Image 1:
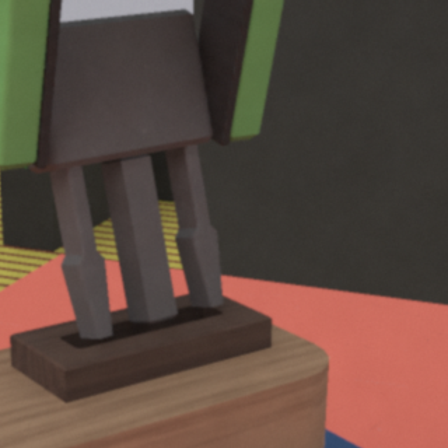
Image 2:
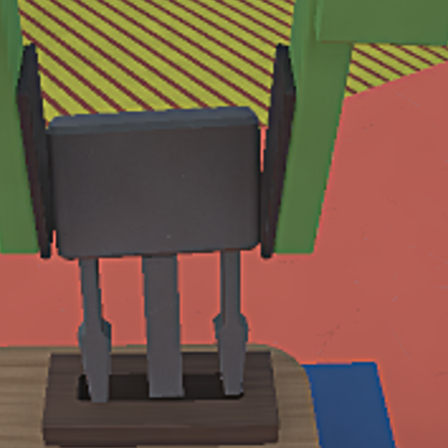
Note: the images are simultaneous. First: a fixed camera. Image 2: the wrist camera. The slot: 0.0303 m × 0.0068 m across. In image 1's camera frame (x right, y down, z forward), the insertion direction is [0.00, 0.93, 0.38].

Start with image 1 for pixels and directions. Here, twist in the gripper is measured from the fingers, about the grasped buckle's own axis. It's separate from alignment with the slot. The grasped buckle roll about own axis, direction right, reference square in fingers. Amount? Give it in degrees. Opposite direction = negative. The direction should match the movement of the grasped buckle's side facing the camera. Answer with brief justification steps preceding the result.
Across its lower end, its midline runs from (89, 338) to (214, 303)
Square in the fingers, that would run from (87, 338) to (215, 303)
So it's rolled about 2° right
So: +2
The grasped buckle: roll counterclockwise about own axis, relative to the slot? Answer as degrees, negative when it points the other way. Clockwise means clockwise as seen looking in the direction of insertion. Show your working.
Across its lower end, its midline runs from (89, 338) to (214, 303)
Matched to the slot, that would run from (87, 338) to (216, 303)
So it's rolled about 2° counterclockwise
So: +2
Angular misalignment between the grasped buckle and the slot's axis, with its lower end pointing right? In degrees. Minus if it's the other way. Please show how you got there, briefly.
Lower end at (153, 320)
50 mm back along its center line: (101, 24)
If it were straight, that would be at (153, 21)
The difference has a component of 53.1 px left
At about 6.23 px/mm, that's 53.1 / 6.23 = 8.5 mm
Its tail end leans asin(8.5 / 50) = 10° that way, so its lower end points right
So: +10
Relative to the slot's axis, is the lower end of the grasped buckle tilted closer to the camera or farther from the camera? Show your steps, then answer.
If it were straight, the grasped buckle would be seen about 69° from end-on
It's seen about 82° from end-on
Its tail end leans 82 - 69 = 13° farther from the camera, so its lower end points closer to the camera
So: closer
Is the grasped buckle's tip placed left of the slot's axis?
no
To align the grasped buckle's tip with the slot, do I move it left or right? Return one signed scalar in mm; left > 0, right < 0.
+1.8
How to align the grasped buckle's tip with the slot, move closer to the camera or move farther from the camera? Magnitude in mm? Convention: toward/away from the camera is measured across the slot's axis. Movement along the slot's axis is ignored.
0.8 mm farther
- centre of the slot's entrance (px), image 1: (143, 324)
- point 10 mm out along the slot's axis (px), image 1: (143, 269)
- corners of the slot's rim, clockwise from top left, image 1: (57, 337), (202, 302), (225, 313), (78, 349)
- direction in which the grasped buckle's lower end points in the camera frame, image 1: [0.17, 0.97, 0.18]
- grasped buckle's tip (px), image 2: (165, 389)
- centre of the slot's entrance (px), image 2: (160, 387)
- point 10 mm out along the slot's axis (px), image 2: (159, 348)
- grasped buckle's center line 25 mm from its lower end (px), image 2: (159, 263)
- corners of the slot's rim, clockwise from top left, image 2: (78, 374), (241, 372), (244, 399), (76, 401)
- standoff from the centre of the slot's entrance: 1.2 mm
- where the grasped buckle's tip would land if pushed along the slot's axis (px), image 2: (165, 393)
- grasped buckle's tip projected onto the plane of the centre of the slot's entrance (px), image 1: (153, 326)
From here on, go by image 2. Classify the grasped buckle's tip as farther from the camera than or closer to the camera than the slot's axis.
closer
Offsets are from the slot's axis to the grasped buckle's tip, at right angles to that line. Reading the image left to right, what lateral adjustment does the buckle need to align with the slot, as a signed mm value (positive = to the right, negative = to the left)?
-1.0 mm
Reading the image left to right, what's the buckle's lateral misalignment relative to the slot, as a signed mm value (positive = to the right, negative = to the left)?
+1.0 mm
